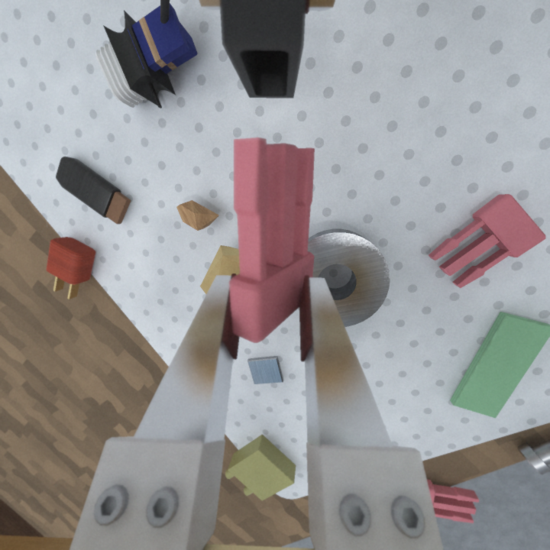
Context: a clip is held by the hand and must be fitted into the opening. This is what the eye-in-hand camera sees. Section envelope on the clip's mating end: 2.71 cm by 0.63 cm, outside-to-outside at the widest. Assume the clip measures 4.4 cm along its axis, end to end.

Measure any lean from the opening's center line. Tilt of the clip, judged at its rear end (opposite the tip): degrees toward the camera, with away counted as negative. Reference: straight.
2°
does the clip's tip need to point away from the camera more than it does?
no
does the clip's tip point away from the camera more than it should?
yes
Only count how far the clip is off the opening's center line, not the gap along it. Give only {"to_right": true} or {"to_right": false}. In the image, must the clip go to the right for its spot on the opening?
{"to_right": false}
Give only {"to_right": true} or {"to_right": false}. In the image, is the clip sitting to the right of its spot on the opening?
{"to_right": true}
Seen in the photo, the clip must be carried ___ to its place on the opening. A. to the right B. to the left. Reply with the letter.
B
